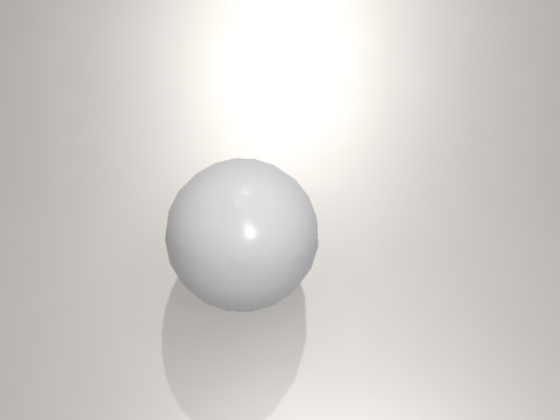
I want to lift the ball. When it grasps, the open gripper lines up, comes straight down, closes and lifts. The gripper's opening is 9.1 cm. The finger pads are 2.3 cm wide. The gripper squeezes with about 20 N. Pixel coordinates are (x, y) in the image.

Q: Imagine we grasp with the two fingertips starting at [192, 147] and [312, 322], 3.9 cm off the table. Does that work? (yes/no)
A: yes
